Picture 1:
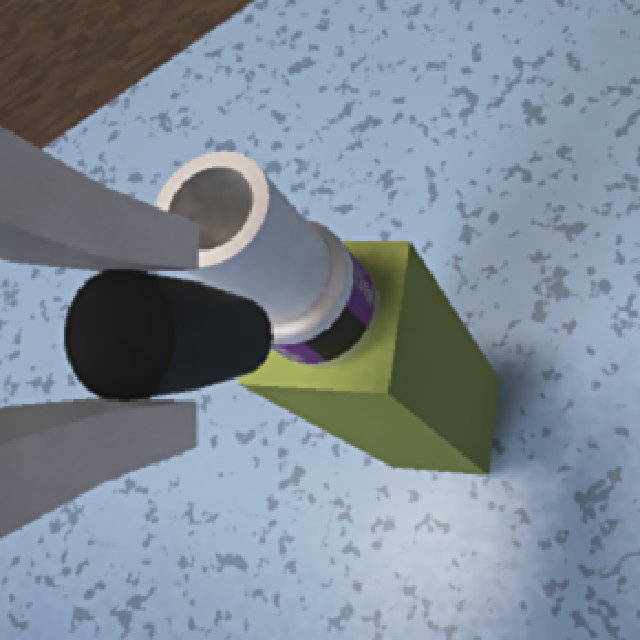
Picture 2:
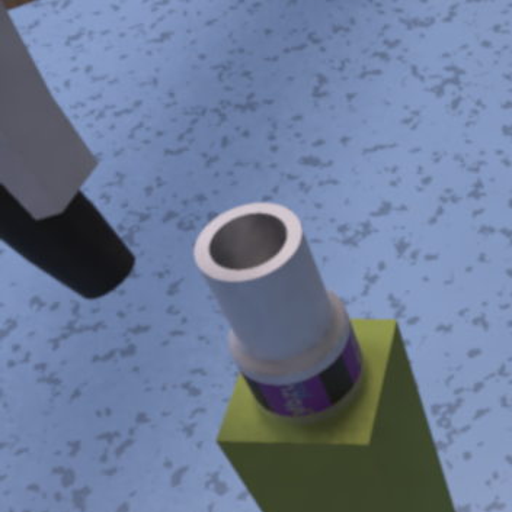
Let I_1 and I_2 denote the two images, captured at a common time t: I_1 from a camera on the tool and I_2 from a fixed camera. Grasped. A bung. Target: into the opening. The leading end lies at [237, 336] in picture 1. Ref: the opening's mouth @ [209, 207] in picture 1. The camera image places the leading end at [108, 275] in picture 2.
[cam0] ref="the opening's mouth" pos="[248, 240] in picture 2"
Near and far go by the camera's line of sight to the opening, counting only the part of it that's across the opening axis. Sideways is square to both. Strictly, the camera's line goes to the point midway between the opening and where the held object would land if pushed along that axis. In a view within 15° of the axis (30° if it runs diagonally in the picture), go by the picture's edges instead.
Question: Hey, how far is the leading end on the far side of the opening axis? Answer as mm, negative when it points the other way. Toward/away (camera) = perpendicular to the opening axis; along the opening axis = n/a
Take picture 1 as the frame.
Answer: -24.6

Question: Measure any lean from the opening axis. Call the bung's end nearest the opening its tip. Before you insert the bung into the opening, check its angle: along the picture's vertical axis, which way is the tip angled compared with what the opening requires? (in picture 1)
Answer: Up

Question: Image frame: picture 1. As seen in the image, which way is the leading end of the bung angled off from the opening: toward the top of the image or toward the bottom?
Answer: top
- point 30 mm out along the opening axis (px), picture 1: [101, 109]
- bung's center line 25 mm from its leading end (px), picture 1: [133, 335]
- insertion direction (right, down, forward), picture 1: [0.24, 0.31, 0.92]
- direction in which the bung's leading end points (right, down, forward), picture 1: [0.29, -0.01, 0.96]
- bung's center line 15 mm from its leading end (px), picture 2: [55, 227]
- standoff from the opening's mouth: 3.4 mm
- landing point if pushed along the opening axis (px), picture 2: [114, 285]
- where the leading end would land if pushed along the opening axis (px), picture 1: [247, 342]
